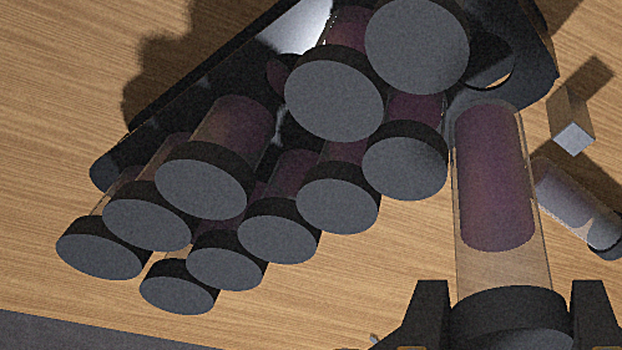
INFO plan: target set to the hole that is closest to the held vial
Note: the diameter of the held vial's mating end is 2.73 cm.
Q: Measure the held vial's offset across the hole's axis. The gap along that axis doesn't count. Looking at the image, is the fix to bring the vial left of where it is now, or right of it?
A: The fix is to bring it left.

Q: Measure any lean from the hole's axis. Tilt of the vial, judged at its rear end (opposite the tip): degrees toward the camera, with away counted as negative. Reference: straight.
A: -8°

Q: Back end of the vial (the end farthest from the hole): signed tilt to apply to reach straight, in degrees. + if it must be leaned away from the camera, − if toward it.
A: -8°

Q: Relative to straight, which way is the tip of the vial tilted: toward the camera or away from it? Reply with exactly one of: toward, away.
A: toward

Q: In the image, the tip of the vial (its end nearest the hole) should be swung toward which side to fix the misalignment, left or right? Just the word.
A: right

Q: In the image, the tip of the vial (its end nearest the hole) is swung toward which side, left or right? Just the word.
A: left
